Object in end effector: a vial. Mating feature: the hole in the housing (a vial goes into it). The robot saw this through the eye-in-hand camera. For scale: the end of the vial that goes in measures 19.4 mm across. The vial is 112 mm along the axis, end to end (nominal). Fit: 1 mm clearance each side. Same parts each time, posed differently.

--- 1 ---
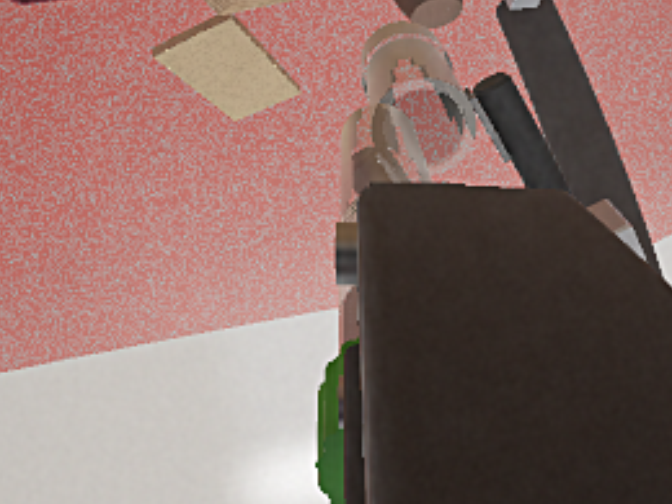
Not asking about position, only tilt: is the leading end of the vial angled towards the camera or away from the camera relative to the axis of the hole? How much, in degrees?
away, 3 degrees
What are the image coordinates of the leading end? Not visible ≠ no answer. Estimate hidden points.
[378, 138]
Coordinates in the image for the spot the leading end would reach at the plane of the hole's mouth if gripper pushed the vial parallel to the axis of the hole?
[377, 130]

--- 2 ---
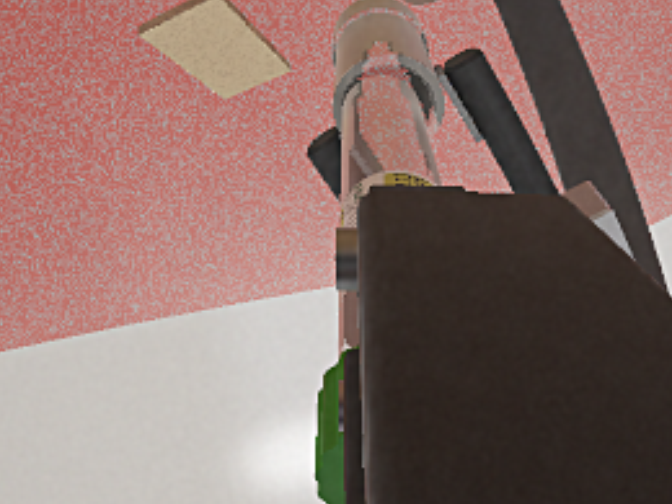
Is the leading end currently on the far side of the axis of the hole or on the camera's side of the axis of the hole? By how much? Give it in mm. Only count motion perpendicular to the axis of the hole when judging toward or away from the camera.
far side, 0.4 mm
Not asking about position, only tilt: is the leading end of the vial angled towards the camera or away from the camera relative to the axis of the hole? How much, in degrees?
0 degrees
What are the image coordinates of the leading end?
[381, 110]
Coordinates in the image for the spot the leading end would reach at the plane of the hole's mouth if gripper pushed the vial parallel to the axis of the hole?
[381, 109]

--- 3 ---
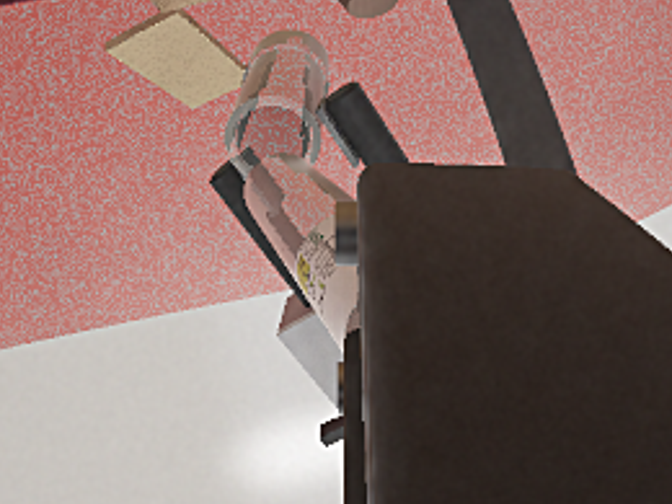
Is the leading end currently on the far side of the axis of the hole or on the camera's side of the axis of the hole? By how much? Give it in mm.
far side, 2.1 mm
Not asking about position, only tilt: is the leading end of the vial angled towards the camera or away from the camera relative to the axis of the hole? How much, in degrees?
away, 16 degrees
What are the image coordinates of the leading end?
[280, 188]
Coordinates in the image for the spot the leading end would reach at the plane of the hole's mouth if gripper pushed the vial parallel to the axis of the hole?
[286, 150]

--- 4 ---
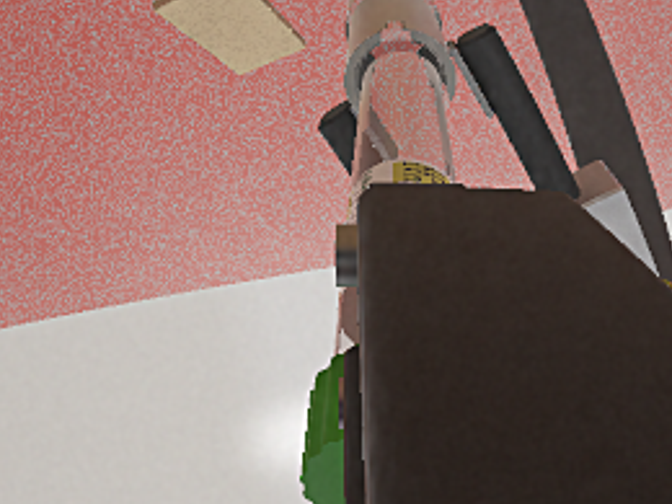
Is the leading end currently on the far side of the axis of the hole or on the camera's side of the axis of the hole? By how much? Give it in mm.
far side, 0.1 mm
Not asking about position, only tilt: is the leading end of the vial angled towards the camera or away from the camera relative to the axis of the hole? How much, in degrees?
towards, 2 degrees
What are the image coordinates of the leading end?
[401, 86]
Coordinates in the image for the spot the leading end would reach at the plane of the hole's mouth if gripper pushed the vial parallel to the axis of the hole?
[400, 82]

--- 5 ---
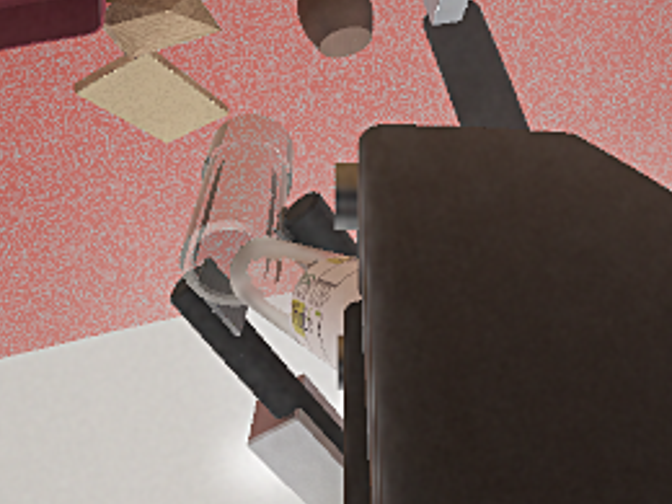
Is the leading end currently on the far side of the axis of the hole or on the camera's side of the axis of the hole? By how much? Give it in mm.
camera's side, 2.9 mm
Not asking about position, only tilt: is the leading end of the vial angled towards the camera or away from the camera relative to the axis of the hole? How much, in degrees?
away, 30 degrees
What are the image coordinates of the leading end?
[264, 273]
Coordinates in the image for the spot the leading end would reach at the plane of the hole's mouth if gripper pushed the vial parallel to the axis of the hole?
[265, 261]
